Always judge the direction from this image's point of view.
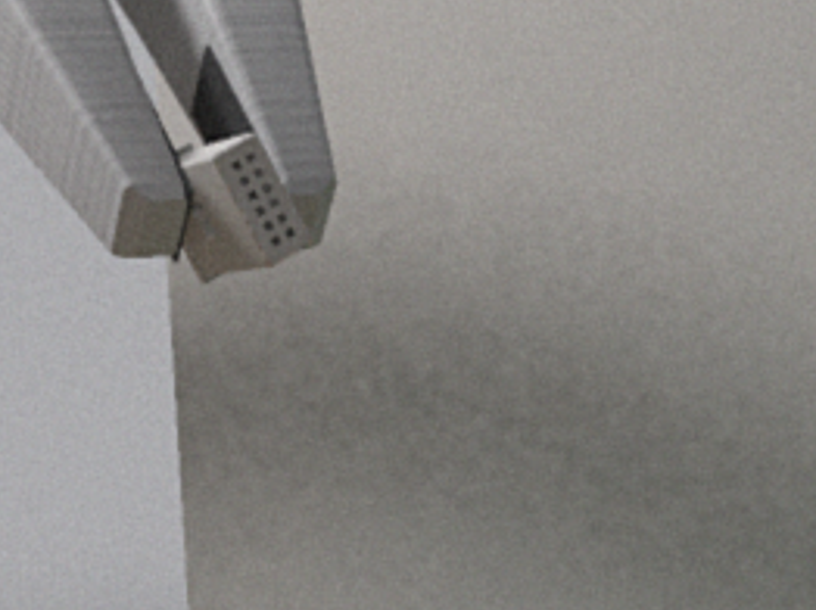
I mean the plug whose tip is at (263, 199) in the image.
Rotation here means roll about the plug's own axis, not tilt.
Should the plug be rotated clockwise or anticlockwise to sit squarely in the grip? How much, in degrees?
25.8° clockwise

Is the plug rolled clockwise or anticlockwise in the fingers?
anticlockwise
